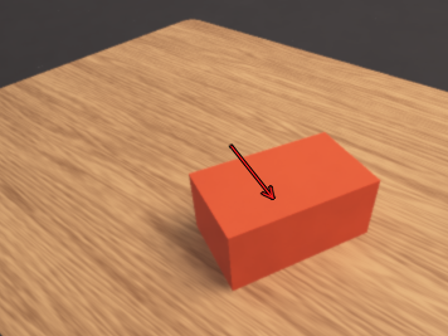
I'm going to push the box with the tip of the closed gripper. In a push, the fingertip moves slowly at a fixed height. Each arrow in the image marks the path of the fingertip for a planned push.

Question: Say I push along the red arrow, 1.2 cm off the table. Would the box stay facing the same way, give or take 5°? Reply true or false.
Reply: true
